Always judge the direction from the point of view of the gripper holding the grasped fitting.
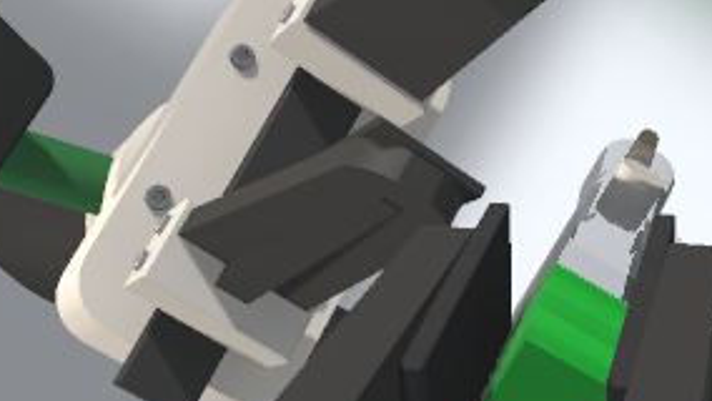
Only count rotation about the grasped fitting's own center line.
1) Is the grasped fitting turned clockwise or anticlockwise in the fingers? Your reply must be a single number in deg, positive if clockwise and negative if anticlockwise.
29

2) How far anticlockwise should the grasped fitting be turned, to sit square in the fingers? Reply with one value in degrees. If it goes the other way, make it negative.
29
